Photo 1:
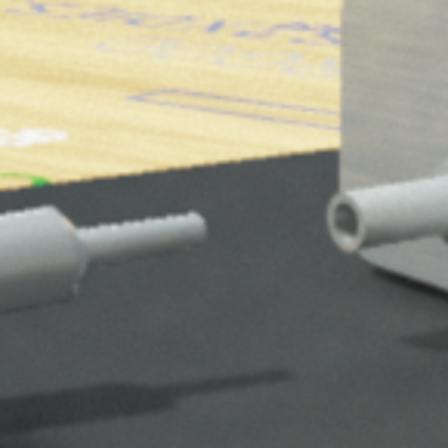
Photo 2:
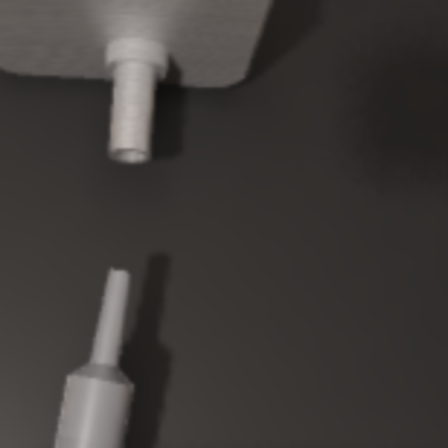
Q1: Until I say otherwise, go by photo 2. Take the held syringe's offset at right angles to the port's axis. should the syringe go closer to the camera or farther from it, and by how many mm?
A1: farther from the camera, 2 mm
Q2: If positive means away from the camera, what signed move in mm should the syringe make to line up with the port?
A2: +2 mm
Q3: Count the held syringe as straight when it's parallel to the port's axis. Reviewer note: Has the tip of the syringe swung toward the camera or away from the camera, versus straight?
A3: The tip has swung 3° toward the camera.
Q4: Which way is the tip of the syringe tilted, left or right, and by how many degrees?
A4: Right, 5 degrees
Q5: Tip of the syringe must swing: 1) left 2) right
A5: 1
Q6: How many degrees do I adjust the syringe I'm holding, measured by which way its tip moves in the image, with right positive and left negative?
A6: -5°
